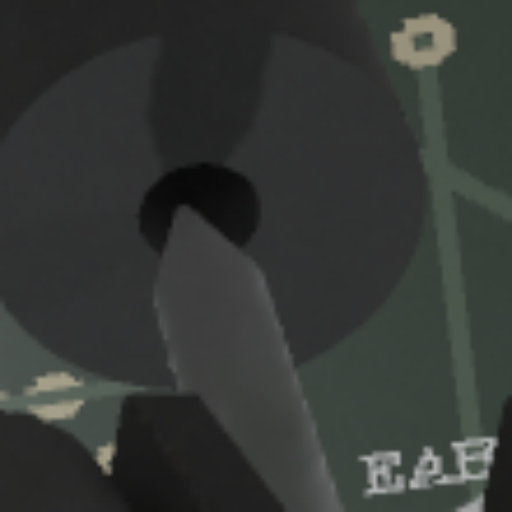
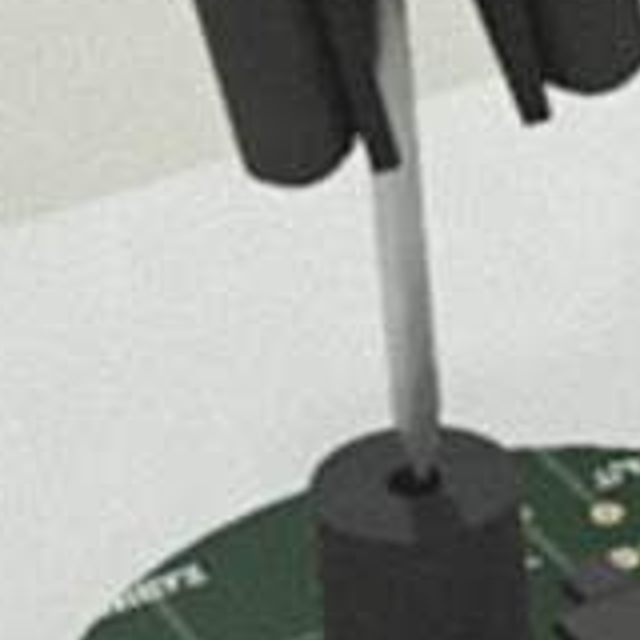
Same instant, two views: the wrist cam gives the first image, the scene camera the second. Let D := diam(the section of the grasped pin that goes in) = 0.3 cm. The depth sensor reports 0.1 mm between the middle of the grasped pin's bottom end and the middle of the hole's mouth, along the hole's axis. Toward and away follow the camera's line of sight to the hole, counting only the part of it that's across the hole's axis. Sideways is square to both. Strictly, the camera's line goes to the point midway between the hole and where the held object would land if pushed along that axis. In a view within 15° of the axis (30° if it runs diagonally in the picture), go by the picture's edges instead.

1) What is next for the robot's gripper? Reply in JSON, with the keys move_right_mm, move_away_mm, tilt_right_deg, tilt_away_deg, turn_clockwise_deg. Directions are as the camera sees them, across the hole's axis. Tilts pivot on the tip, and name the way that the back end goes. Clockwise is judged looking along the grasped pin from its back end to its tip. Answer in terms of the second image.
{"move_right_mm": -0.5, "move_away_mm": 0.1, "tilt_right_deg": 0, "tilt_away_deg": 0, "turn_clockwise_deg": 0}
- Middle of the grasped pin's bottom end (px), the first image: (183, 211)
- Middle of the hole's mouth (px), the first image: (199, 213)
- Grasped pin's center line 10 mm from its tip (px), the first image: (242, 399)
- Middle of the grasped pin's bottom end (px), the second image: (422, 478)
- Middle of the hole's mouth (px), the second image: (413, 481)
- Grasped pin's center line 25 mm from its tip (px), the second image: (387, 88)
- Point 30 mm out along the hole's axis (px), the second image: (371, 9)
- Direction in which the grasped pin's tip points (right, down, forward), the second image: [0.08, 0.95, 0.31]
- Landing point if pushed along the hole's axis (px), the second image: (422, 480)
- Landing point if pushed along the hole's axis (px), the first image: (182, 209)

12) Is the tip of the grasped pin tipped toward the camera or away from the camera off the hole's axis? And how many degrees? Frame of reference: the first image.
0.0°
